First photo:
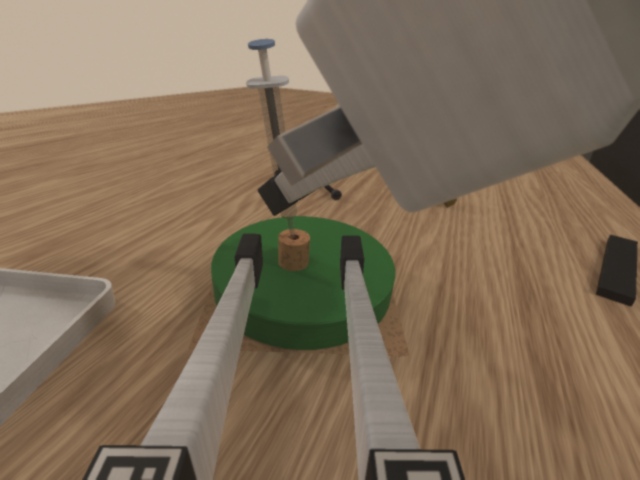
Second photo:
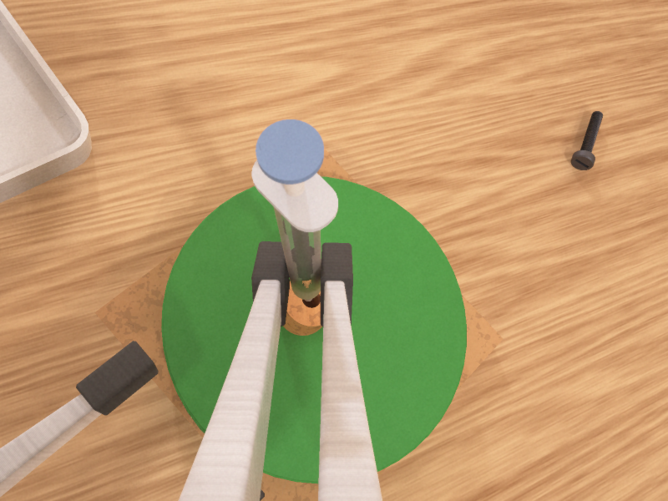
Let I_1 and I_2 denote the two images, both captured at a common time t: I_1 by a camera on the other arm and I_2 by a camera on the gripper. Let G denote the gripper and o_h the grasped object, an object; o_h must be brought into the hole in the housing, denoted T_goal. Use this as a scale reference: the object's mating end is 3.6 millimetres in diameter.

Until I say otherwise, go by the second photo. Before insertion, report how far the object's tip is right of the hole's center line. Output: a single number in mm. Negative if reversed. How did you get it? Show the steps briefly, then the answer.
Tip at (308, 297), hole at (311, 298)
Gap along the axis ≈ 1.6 mm
Pushed straight in, it lands at (307, 298)
Its miss has a component of 3.9 px left
Scale that way ≈ 2.96 px/mm
Offset = 3.9 / 2.96 = 1.3 mm
Answer: -1.3
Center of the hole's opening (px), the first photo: (294, 237)
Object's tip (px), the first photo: (292, 235)
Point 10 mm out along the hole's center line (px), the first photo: (294, 222)
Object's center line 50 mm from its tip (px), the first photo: (280, 158)
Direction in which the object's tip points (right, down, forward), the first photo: [0.08, 0.76, 0.65]
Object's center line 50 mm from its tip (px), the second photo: (302, 250)
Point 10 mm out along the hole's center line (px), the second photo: (316, 291)
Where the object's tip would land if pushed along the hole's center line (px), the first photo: (292, 237)
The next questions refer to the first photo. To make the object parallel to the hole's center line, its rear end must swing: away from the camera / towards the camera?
Away
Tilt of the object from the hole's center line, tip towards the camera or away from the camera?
Away
